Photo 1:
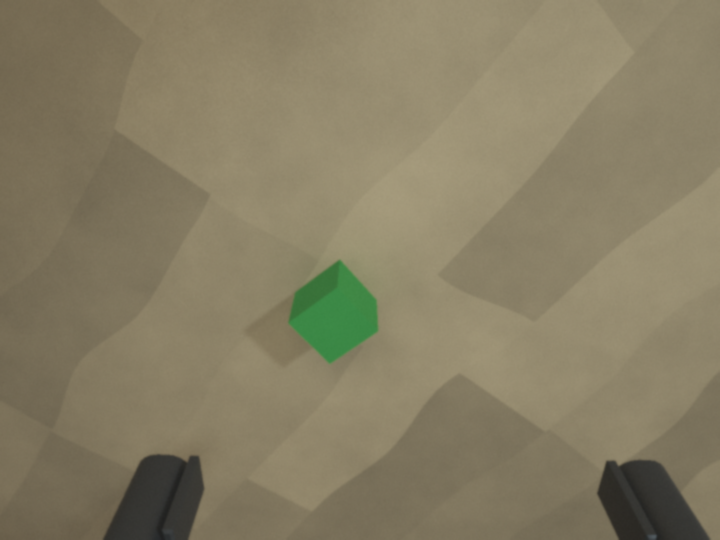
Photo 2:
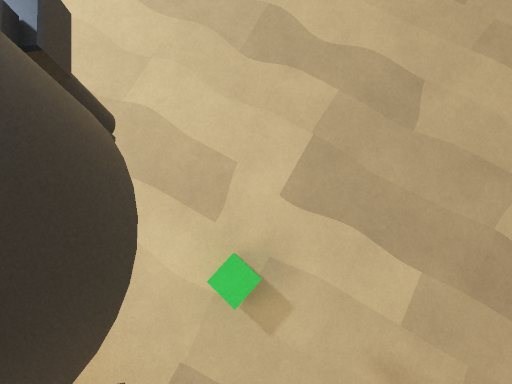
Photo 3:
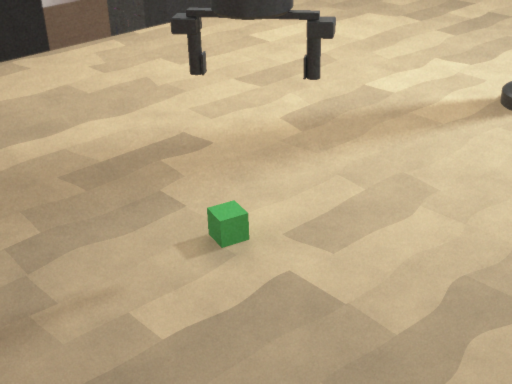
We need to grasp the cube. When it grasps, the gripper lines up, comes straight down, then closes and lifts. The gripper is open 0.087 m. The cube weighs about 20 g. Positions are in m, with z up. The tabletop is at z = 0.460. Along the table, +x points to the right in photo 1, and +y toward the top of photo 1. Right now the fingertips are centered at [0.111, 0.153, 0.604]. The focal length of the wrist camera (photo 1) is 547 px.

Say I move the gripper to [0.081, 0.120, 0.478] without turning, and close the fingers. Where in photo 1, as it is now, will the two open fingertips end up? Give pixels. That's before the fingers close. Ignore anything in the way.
[218, 309] and [410, 311]

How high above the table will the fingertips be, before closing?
0.018 m

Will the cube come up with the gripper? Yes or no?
Yes

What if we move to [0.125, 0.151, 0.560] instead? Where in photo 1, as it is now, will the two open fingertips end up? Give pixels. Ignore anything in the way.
[290, 359] and [588, 363]
